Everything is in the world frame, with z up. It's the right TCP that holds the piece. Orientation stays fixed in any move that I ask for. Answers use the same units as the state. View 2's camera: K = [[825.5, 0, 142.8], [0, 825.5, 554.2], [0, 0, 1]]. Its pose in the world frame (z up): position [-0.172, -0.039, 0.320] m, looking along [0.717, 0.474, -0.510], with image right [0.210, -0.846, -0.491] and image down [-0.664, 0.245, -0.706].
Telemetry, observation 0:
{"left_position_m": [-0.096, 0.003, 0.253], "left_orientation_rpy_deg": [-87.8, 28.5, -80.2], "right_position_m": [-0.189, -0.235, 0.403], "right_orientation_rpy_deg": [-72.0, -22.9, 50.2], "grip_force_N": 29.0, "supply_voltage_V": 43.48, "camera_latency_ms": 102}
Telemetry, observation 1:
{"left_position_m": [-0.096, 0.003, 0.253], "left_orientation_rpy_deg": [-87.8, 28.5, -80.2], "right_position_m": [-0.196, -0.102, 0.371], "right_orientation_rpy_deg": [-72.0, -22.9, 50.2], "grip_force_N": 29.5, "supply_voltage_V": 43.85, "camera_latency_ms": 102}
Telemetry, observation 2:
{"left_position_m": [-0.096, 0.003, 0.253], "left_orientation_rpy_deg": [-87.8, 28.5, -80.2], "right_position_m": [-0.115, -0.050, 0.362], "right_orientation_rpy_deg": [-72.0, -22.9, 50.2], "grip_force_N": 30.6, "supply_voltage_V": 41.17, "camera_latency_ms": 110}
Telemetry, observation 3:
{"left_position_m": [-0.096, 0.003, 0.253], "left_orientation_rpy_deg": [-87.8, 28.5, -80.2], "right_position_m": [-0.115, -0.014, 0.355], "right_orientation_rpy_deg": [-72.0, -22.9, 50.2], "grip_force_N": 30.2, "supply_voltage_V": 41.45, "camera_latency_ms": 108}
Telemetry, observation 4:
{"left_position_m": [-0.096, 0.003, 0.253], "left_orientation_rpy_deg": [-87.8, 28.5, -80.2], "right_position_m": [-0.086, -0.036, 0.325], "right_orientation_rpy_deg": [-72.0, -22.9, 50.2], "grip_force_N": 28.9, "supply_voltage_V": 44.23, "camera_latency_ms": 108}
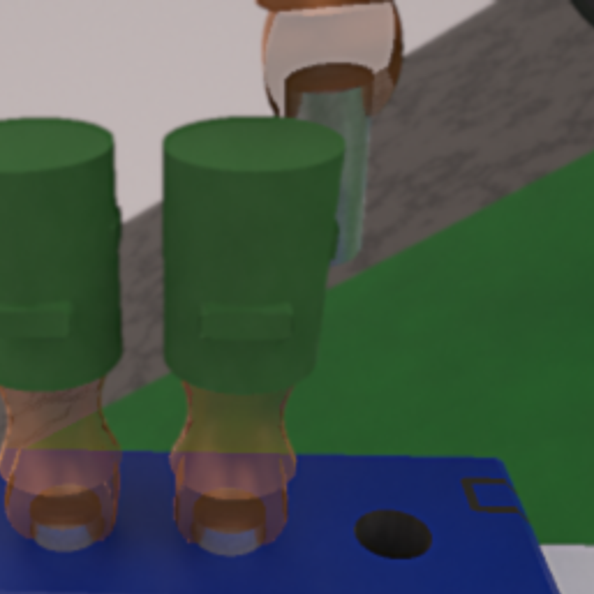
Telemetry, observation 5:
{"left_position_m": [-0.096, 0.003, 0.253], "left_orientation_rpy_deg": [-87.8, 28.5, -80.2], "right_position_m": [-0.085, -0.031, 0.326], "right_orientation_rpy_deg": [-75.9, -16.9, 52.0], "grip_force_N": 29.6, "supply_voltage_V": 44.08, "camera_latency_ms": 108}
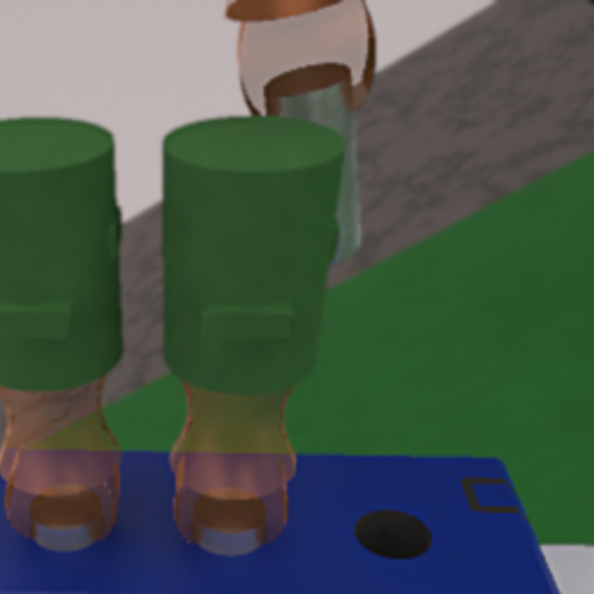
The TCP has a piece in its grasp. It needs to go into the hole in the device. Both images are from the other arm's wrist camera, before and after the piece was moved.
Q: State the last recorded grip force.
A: 29.6 N

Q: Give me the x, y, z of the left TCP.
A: [-0.096, 0.003, 0.253]
